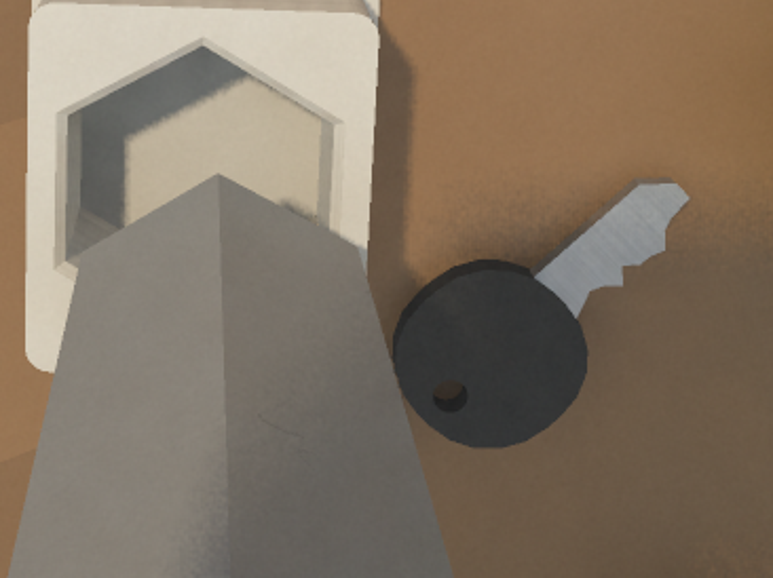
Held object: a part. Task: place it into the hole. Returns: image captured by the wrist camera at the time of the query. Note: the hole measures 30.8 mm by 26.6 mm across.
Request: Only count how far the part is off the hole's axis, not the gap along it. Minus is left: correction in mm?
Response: -3 mm
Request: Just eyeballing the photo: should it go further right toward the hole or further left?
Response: It should go further left.
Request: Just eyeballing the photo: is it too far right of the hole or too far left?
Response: It's too far right.
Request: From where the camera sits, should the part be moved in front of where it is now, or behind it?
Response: in front
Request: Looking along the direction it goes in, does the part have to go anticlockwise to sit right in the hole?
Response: No
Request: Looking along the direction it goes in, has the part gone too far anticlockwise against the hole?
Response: Yes
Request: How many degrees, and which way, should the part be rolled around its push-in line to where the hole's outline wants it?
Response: 3° clockwise.
